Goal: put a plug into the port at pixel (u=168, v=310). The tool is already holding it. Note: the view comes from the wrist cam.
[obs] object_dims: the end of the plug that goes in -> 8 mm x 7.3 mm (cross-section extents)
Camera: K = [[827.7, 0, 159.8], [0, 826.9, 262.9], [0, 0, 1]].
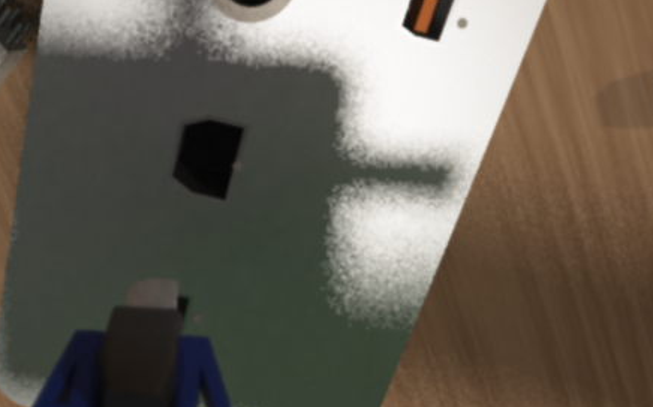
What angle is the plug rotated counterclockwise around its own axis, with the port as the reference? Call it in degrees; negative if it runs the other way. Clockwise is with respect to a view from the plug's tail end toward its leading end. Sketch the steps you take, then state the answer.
Across its leading end, its midline runs from (130, 299) to (177, 301)
Matched to the port, that would run from (131, 295) to (176, 305)
So it's rolled about 11° counterclockwise
Answer: 11
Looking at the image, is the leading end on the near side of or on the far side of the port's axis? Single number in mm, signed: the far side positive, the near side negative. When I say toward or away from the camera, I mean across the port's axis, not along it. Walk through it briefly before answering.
Leading end at (153, 300), port at (168, 310)
Gap along the axis ≈ 51.1 mm
Pushed straight in, it lands at (187, 190)
Its miss has a component of 120.8 px to the near side
Scale that way ≈ 4.1 px/mm
Offset = 120.8 / 4.1 = 29.5 mm
Answer: -29.5
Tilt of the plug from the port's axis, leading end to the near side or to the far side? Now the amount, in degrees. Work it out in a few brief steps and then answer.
If it were straight, the plug would be seen about 29° from end-on
It's seen about 28° from end-on
Its tail end leans 29 - 28 = 1° to the near side, so its leading end points to the far side
Answer: Far side, 1 degree
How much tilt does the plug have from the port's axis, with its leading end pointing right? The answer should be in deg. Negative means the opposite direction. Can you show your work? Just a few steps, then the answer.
Leading end at (153, 300)
20 mm back along its center line: (140, 368)
If it were straight, that would be at (133, 368)
The difference has a component of 7.1 px right
At about 7.38 px/mm, that's 7.1 / 7.38 = 1.0 mm
Its tail end leans asin(1.0 / 20) = 3° that way, so its leading end points left
Answer: -3
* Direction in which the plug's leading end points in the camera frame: [0.08, -0.42, 0.91]
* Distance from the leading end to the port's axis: 29.6 mm
